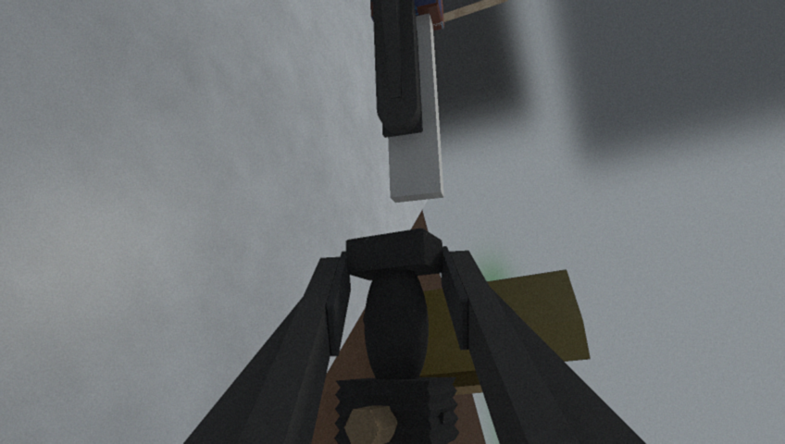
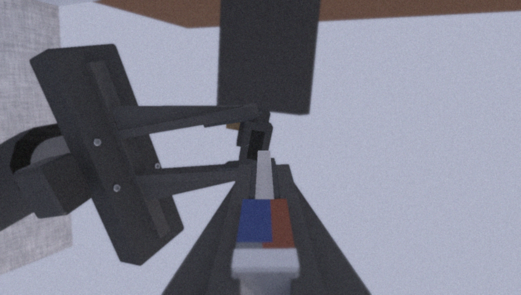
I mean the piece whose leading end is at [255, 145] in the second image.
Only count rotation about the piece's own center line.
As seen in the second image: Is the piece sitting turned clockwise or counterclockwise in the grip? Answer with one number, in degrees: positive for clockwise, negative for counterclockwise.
26
